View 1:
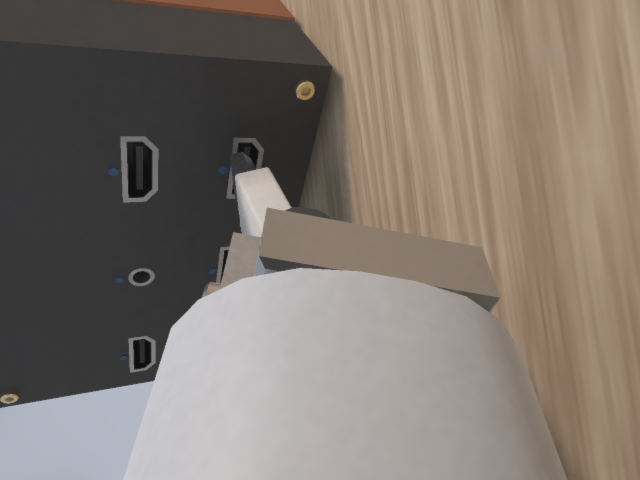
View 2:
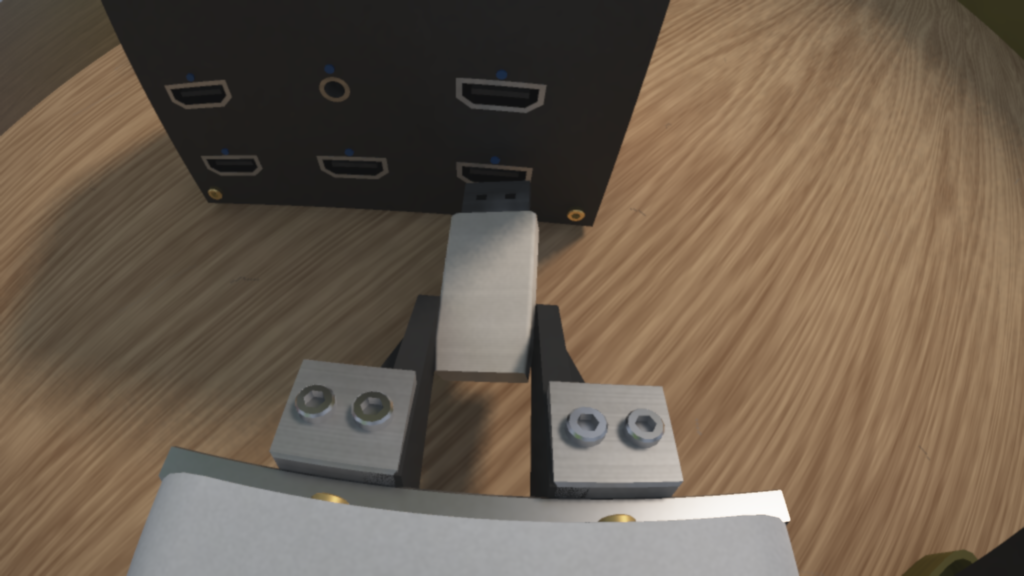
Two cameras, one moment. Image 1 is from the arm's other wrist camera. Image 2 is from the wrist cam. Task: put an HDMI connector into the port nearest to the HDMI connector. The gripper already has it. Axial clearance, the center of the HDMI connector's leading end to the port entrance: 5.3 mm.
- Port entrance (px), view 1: (245, 169)
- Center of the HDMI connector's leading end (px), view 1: (242, 177)
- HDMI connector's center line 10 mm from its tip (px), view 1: (255, 204)
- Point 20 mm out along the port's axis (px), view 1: (268, 222)
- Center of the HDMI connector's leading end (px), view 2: (499, 187)
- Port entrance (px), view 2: (493, 175)
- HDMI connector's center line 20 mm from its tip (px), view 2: (491, 267)
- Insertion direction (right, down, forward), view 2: [0.05, -0.87, 0.48]
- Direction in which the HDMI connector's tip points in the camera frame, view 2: [0.06, -0.90, 0.43]
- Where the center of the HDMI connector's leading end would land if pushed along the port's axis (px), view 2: (500, 169)
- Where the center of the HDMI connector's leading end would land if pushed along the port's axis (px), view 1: (236, 164)

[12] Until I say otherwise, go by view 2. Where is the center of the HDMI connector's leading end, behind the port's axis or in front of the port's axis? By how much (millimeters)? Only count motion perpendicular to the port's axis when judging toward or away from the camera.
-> 2.3 mm in front

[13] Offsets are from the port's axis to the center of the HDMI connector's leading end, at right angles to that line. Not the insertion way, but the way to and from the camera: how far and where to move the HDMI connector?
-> 2.3 mm farther from the camera

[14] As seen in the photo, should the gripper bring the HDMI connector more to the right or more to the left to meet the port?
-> It should bring it more to the left.

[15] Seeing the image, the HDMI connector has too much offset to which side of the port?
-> The right

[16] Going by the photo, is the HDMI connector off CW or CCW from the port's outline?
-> It's off 12° CCW.

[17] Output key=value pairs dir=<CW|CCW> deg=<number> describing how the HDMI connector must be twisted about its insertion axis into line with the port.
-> dir=CW deg=12

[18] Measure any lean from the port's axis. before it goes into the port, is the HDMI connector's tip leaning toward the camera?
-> yes

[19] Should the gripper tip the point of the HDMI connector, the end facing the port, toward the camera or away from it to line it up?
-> Away from it

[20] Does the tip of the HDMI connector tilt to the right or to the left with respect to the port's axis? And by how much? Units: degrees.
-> 1° right

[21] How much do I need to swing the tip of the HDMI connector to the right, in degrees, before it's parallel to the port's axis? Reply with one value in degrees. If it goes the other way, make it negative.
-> -1
